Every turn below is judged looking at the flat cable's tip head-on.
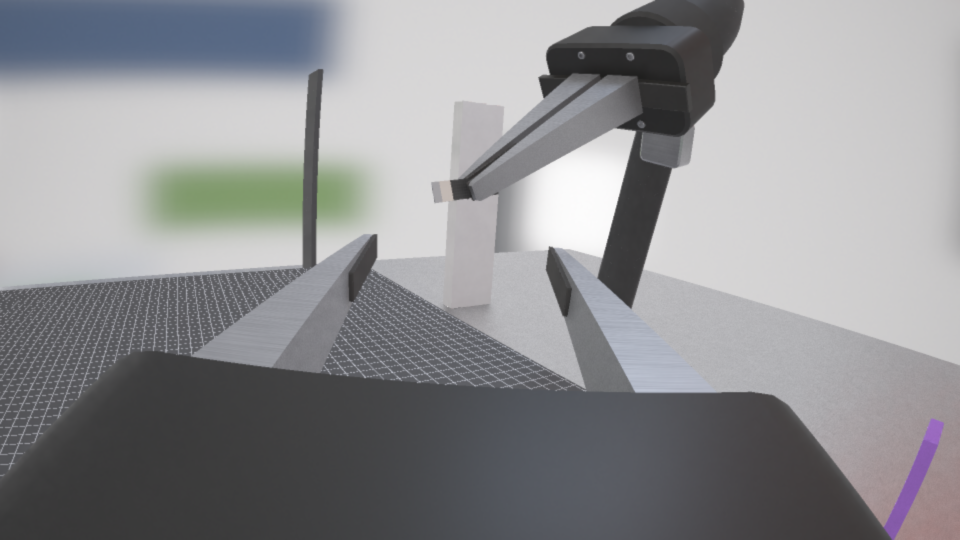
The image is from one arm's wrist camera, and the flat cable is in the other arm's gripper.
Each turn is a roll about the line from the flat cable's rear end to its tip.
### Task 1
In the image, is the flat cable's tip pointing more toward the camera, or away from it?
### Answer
toward
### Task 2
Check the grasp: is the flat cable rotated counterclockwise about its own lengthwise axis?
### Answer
yes
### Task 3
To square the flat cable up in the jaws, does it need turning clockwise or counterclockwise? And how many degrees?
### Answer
18.5 deg clockwise
